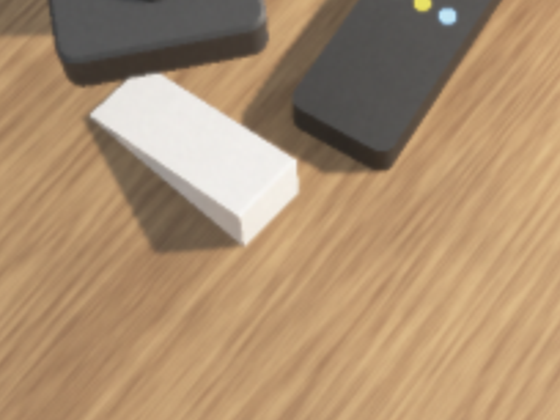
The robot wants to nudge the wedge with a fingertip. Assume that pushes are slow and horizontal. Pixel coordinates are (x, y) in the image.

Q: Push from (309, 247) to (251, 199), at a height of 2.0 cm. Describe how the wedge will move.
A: It slides along with almost no turn.
